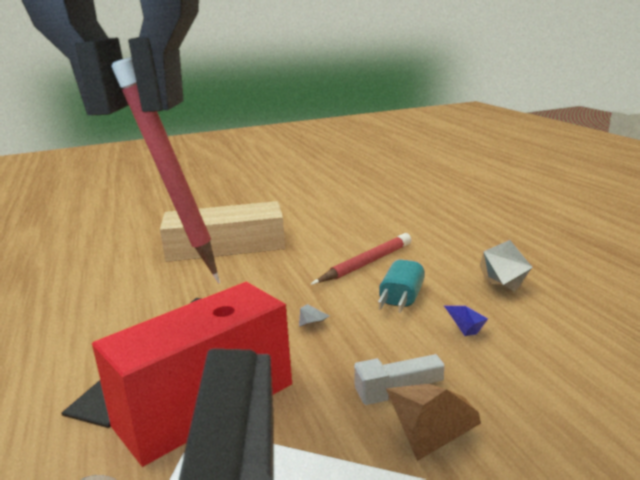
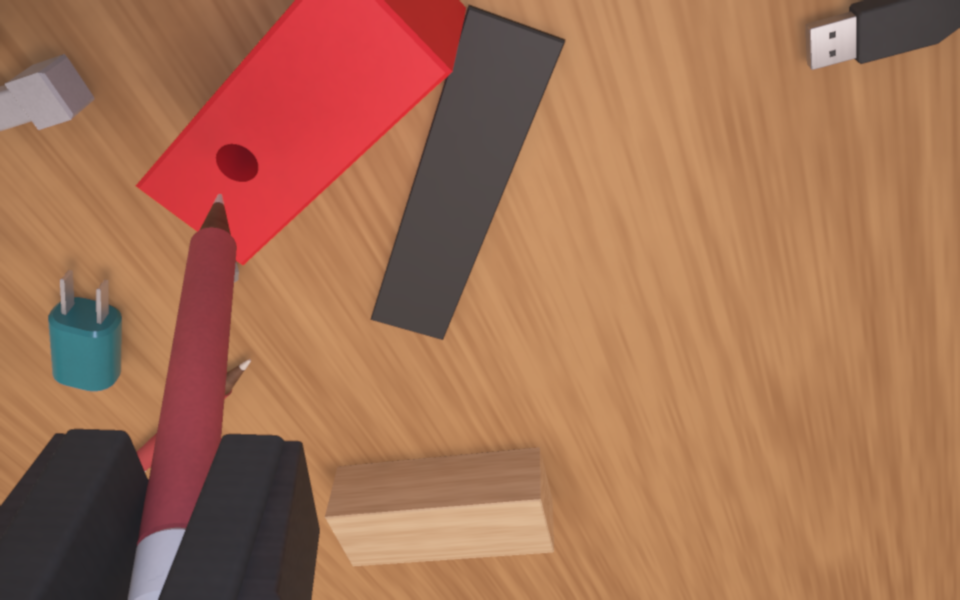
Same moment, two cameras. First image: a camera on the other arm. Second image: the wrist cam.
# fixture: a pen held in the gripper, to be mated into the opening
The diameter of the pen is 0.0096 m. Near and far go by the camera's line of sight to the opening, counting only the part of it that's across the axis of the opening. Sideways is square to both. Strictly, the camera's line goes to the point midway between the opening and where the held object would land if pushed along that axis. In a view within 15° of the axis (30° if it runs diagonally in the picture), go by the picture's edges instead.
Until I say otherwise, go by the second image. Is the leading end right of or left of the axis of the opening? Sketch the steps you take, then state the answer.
Leading end at (219, 195), opening at (237, 163)
Gap along the axis ≈ 15.1 mm
Pushed straight in, it lands at (239, 165)
Its miss has a component of 3.2 px right
Scale that way ≈ 4.21 px/mm
Offset = 3.2 / 4.21 = 0.8 mm
Final answer: right
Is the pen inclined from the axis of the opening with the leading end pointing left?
yes
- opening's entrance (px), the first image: (223, 311)
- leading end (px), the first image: (219, 283)
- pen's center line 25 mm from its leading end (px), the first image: (198, 236)
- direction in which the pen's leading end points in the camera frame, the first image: [0.31, 0.88, 0.36]
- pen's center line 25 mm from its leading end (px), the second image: (212, 254)
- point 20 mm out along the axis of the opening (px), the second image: (210, 204)
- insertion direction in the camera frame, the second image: [0.05, -0.62, 0.78]
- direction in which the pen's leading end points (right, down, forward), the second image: [-0.21, -0.61, 0.76]
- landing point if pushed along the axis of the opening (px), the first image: (222, 310)
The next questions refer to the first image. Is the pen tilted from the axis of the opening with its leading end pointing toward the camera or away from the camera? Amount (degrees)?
toward, 4 deg
